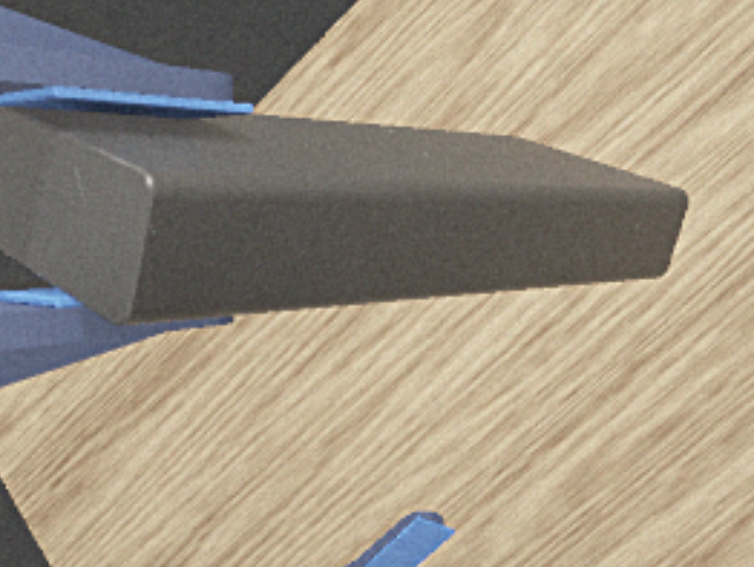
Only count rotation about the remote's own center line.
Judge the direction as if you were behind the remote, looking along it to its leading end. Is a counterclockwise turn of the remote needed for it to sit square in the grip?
Yes

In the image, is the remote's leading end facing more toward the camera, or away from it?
Away

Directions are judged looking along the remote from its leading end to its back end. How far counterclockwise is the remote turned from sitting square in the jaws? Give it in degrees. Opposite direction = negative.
+18

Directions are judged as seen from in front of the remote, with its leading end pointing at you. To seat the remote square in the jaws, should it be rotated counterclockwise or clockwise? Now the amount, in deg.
Clockwise, 18°
